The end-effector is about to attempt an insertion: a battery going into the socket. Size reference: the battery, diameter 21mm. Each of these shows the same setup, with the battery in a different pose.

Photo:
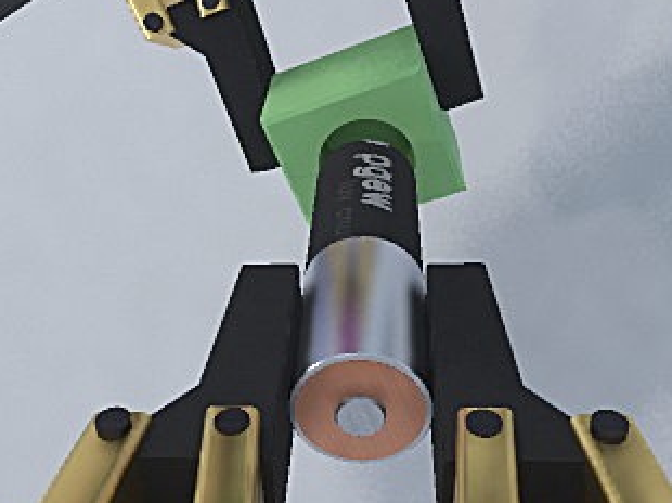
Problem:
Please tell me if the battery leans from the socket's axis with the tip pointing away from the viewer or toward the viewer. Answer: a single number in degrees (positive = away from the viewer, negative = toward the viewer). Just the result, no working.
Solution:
0
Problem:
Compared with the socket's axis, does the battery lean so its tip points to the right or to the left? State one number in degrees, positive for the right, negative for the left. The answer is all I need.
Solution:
0
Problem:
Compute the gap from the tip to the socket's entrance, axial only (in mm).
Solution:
9.8

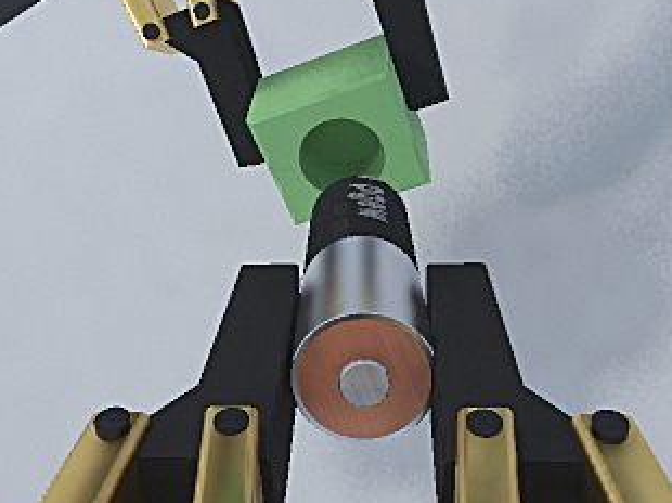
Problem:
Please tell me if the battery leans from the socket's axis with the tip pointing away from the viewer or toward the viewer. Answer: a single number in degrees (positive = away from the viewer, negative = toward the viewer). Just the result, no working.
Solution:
12
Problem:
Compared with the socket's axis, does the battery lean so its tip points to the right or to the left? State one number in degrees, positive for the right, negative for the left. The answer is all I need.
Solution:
-1
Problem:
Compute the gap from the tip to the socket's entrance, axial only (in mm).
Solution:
31.5

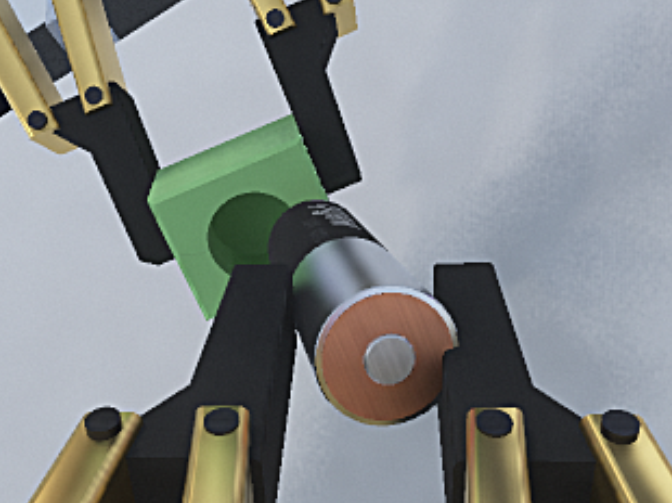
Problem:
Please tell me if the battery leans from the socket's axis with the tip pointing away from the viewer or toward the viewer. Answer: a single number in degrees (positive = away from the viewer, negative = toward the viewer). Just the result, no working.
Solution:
6
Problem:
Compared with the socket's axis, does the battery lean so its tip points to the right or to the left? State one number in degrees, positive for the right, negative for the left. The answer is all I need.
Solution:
-4
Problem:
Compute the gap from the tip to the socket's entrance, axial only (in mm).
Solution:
9.4

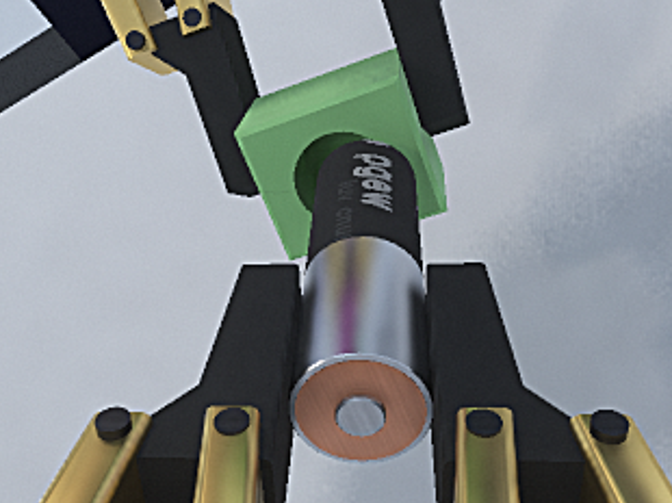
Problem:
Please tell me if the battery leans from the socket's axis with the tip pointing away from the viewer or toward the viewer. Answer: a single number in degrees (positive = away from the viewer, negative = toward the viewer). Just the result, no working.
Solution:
-7
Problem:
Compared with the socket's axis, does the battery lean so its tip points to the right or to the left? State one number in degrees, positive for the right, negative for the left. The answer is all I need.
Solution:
-3
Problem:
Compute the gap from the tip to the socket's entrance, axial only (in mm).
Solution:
1.4

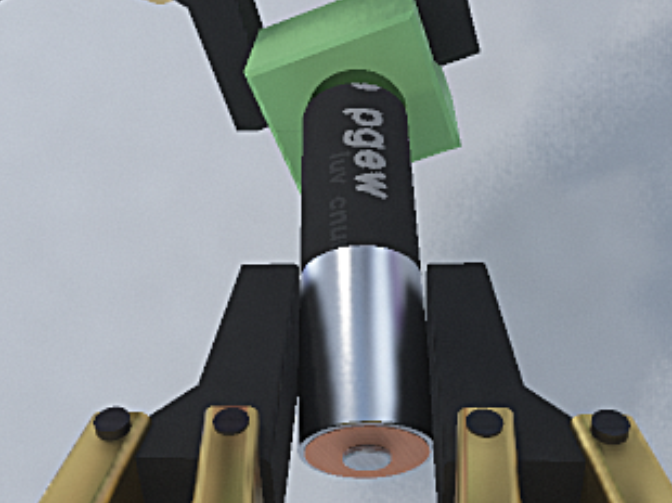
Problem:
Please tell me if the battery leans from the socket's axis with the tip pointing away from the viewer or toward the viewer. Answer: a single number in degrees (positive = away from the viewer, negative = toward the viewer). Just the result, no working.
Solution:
-22
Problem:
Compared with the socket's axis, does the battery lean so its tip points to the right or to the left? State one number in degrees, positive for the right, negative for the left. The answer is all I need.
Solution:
-4
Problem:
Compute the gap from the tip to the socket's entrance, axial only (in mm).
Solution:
9.1

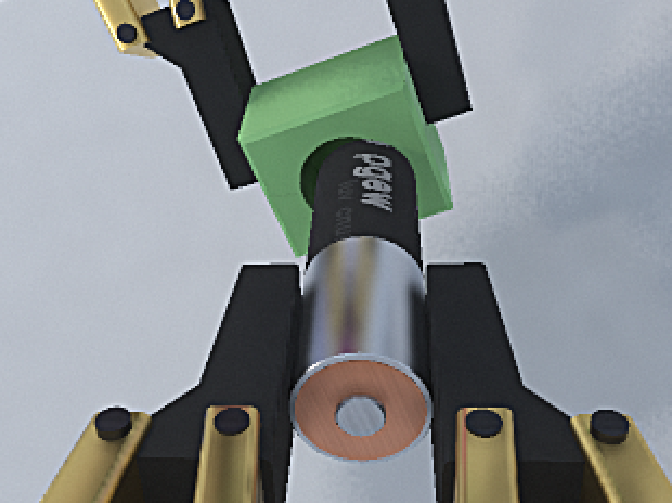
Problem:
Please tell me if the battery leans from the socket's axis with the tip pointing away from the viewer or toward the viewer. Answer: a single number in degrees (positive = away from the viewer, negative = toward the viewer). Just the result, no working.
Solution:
1
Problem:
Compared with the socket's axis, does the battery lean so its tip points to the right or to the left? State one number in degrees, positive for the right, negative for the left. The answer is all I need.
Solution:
1
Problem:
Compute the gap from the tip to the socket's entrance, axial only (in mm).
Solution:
0.4

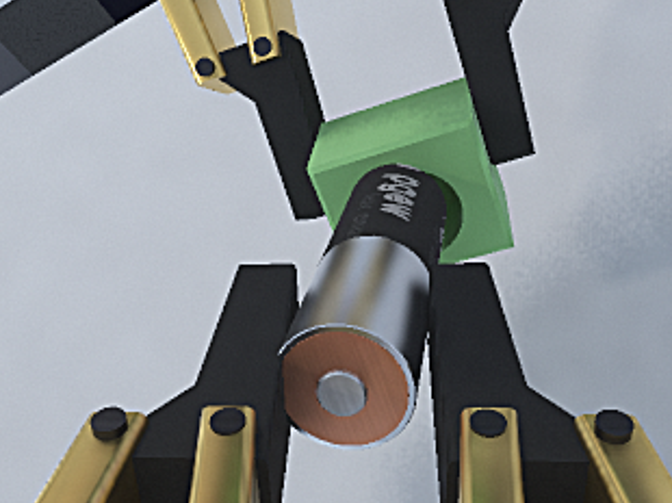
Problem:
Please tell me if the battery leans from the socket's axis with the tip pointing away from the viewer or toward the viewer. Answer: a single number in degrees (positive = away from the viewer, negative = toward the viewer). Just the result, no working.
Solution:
4
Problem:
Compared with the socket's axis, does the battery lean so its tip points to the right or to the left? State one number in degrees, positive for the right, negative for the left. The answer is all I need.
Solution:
4
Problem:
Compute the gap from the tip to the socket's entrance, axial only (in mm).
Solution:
2.7

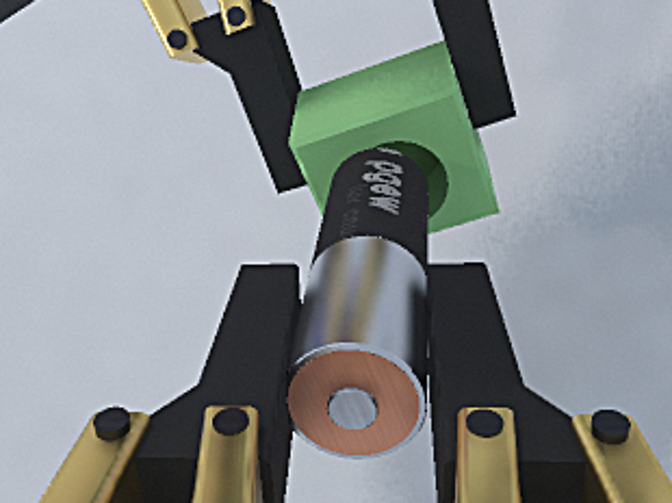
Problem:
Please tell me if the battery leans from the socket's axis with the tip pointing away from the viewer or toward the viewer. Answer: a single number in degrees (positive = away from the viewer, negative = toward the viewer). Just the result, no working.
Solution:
3
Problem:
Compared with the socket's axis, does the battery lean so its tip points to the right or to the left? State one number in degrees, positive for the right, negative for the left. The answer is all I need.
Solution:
3
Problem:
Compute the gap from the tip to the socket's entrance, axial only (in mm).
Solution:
3.2
